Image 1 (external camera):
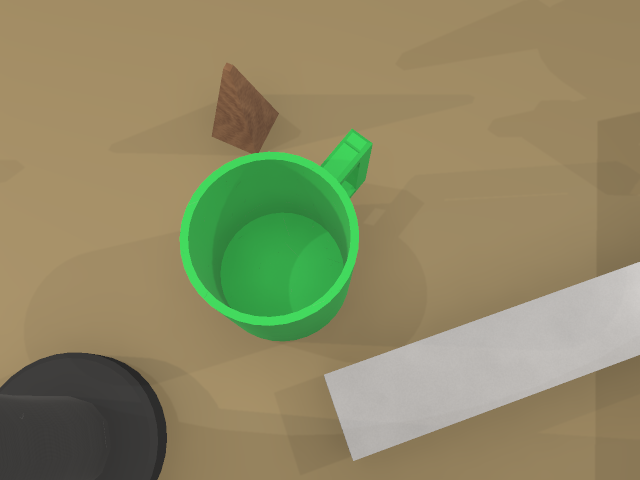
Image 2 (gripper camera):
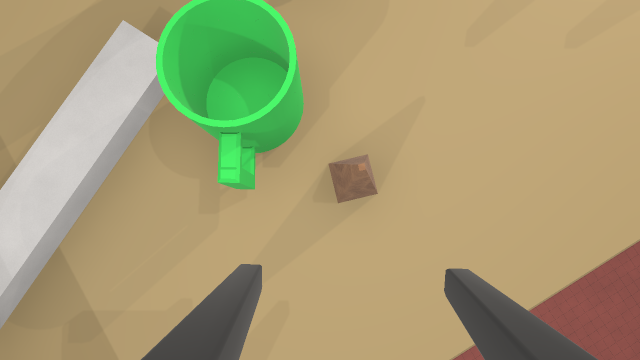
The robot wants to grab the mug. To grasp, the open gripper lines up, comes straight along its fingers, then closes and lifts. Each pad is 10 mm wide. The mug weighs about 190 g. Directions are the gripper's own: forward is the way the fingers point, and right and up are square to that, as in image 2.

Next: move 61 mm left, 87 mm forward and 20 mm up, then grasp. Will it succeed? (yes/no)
no

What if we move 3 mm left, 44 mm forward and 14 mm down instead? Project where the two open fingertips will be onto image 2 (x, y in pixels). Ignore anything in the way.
[271, 264] and [404, 267]

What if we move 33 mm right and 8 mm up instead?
[368, 255] and [554, 259]

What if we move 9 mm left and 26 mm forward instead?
[249, 248] and [400, 251]

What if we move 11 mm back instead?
[256, 292] and [456, 297]

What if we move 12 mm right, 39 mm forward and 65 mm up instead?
[308, 75] and [458, 78]

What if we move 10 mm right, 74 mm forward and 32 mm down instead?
[304, 277] and [415, 280]

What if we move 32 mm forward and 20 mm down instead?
[275, 290] and [416, 293]
